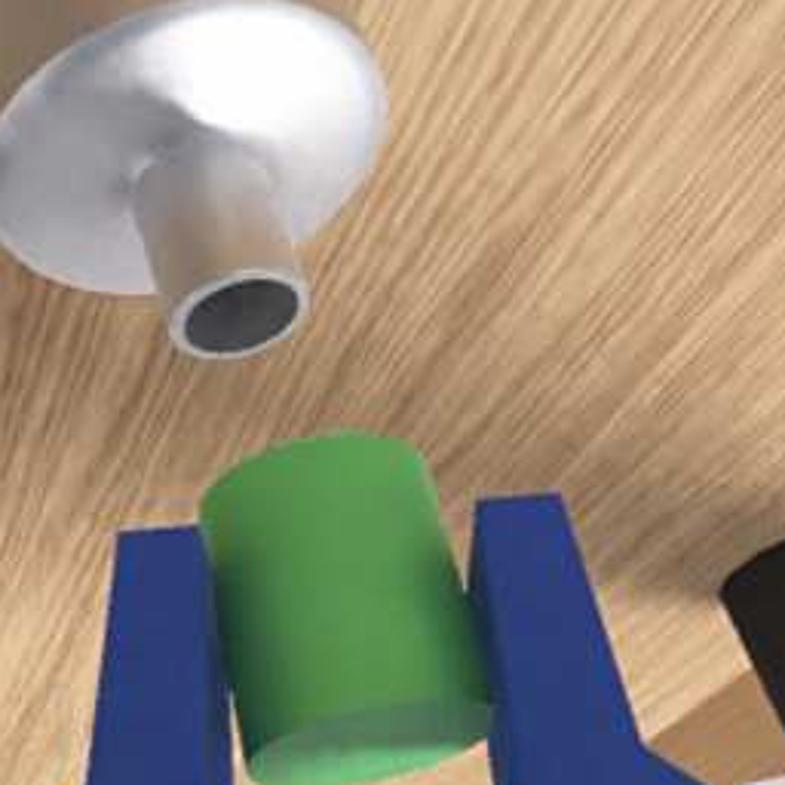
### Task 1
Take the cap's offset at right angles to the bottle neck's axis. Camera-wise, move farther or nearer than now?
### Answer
Farther

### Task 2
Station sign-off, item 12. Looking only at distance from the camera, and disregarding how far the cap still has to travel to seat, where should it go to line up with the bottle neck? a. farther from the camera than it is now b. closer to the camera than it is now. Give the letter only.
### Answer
a

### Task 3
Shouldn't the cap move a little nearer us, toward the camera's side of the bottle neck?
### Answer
No

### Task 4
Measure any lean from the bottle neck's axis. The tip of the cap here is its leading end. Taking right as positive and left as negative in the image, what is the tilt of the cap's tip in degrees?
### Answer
5°
